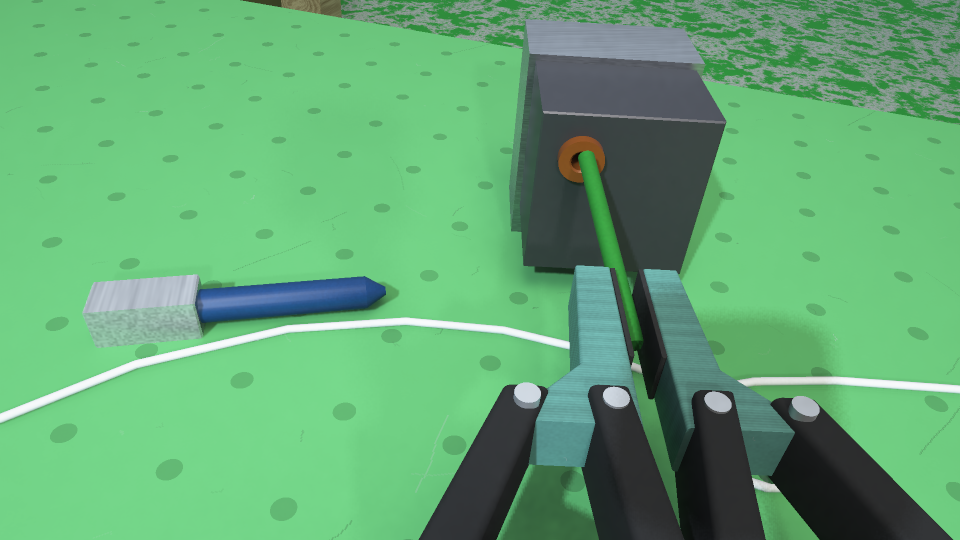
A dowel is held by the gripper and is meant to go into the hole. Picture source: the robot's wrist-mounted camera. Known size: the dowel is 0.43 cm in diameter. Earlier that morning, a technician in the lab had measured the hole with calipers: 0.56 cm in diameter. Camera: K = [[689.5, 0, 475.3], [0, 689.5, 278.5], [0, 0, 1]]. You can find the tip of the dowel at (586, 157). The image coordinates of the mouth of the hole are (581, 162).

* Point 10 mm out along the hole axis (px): (585, 181)

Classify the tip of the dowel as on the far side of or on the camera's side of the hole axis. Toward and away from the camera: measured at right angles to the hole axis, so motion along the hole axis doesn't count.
Camera's side
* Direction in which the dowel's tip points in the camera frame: [-0.08, -0.79, 0.61]
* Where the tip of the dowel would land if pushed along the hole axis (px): (584, 148)
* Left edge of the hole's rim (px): (571, 164)

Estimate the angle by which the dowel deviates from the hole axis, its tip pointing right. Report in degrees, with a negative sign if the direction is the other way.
-1.4
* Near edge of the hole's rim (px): (579, 153)

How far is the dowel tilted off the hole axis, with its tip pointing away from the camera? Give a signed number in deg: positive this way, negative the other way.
-14.2

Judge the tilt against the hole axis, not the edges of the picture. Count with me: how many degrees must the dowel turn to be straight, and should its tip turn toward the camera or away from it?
14.2 degrees, away from the camera.
